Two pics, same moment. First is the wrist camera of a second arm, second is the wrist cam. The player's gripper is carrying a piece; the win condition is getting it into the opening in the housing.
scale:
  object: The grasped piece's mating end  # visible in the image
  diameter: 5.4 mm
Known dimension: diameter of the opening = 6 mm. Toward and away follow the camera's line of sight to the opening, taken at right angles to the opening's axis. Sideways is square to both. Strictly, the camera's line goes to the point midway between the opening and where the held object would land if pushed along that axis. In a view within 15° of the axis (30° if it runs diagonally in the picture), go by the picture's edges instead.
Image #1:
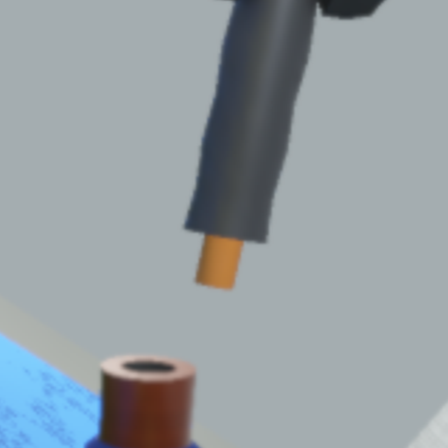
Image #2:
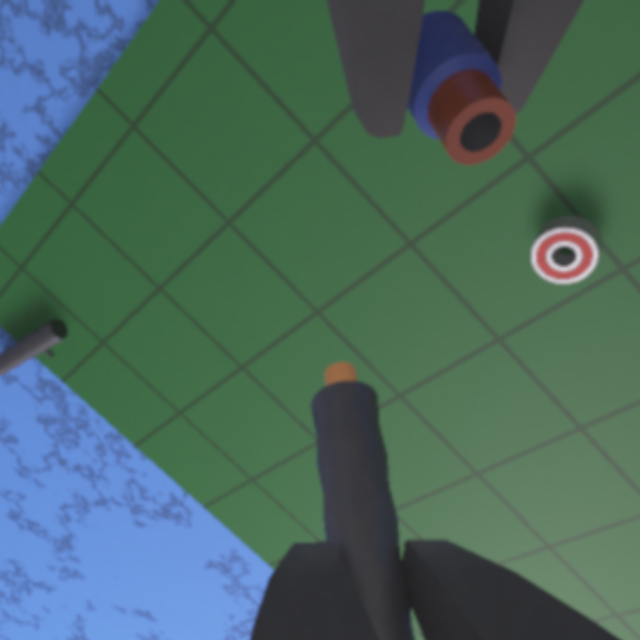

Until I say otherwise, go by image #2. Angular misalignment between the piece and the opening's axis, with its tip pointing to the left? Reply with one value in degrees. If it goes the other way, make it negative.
-10

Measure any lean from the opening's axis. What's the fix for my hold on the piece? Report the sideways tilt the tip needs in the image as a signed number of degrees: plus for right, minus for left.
-10°

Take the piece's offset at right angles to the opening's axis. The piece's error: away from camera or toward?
Away from the camera.
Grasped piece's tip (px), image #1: (213, 285)
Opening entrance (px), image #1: (148, 367)
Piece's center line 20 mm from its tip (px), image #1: (245, 140)
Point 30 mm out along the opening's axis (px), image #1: (166, 72)
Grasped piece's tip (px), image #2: (340, 372)
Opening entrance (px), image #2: (480, 132)
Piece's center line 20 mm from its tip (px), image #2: (352, 463)
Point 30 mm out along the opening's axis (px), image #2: (569, 266)
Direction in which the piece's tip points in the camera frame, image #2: [-0.01, -0.84, 0.55]
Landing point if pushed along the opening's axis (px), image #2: (339, 369)
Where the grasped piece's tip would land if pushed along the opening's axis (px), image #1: (213, 290)

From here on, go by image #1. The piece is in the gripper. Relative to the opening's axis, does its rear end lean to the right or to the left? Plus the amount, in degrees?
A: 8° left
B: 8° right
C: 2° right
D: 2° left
B

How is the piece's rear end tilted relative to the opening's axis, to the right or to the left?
Right
